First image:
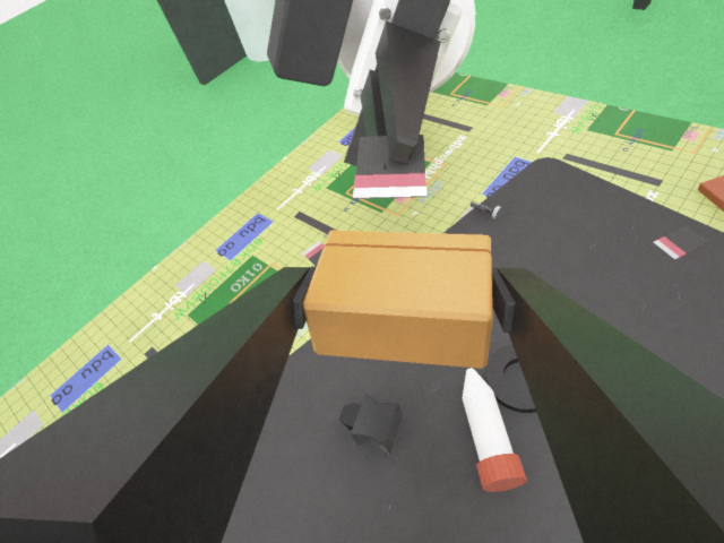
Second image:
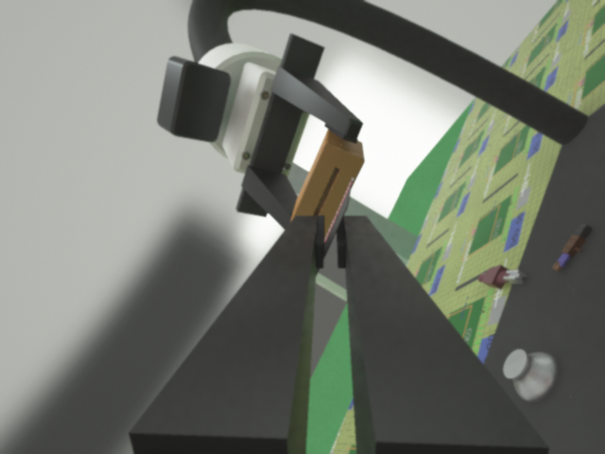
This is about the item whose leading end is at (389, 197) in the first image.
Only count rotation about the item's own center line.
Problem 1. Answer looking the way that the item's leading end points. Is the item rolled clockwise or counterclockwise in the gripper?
clockwise

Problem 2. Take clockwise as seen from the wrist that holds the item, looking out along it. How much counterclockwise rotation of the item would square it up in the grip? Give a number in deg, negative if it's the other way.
23
